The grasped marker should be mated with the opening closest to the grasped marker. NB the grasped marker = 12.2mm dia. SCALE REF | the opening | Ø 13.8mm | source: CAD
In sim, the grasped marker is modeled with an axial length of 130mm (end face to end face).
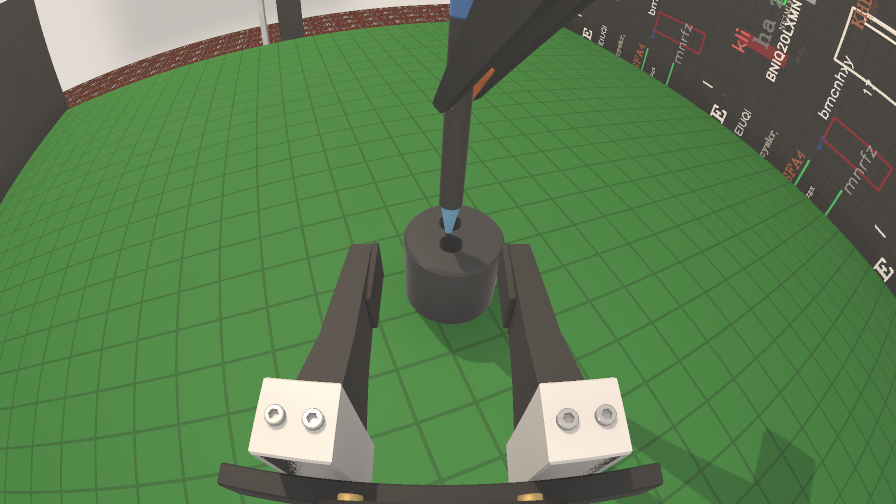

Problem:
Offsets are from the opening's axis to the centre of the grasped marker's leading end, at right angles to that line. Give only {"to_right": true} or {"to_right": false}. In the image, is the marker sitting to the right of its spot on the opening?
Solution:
{"to_right": false}

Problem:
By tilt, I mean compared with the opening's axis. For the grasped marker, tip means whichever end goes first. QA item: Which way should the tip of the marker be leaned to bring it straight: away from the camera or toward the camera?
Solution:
The tip should be leaned 5° away from the camera.

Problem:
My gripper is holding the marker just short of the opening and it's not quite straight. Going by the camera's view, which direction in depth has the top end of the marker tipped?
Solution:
Away from the camera

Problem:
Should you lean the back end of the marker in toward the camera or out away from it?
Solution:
toward
